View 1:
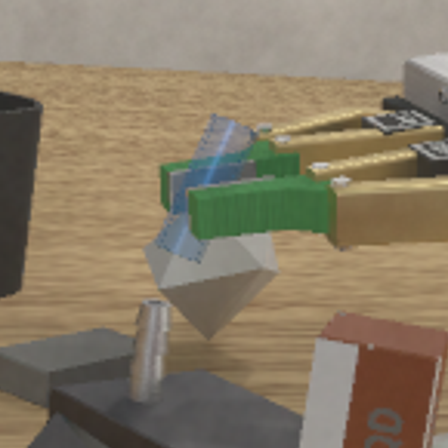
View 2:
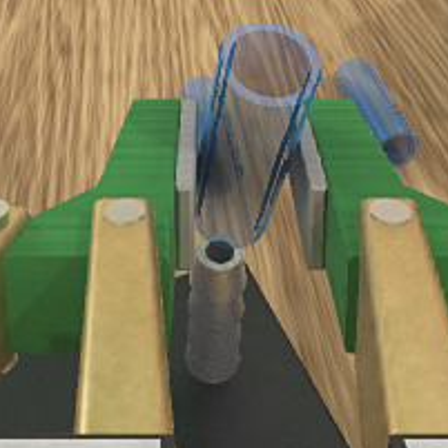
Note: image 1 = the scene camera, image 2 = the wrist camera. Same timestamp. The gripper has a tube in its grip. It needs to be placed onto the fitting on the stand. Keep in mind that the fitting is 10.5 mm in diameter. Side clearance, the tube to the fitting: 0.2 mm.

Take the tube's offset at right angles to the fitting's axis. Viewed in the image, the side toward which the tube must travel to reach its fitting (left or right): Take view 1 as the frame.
Left
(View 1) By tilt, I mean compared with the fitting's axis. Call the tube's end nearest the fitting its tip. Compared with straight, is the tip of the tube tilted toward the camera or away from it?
The tip is tilted 10° toward the camera.
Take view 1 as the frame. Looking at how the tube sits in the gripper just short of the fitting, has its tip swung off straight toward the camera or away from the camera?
Its tip has swung 10° toward the camera.
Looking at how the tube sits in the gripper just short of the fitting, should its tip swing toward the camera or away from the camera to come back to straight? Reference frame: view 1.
Its tip should swing 10° away from the camera.
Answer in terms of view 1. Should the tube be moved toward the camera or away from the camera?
toward the camera
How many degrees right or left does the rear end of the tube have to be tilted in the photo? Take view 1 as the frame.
16° left.
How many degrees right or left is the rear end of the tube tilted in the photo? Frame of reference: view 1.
16° right.
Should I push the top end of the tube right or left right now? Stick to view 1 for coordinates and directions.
Left
